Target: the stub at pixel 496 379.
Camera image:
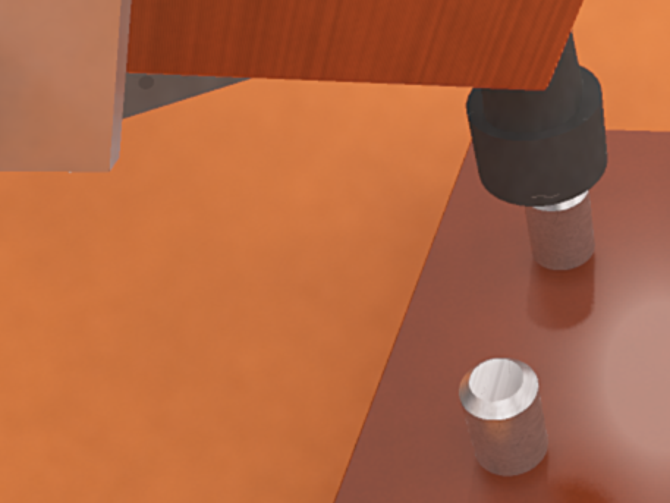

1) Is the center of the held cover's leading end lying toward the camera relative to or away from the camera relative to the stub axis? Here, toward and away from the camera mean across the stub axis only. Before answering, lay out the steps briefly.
Leading end at [542, 164], stub at [496, 379]
Gap along the axis ≈ 24.6 mm
Pushed straight on, it lands at [559, 279]
Its miss has a component of 87.8 px away from the camera
Scale that way ≈ 4.53 px/mm
Offset = 87.8 / 4.53 = 19.4 mm
Final answer: Away
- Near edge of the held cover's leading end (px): [552, 206]
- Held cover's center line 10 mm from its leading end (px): [535, 110]
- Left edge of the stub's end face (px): [469, 384]
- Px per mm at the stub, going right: 6.4
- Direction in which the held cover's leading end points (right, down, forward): [0.13, 0.67, 0.73]
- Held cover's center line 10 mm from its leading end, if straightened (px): [535, 110]
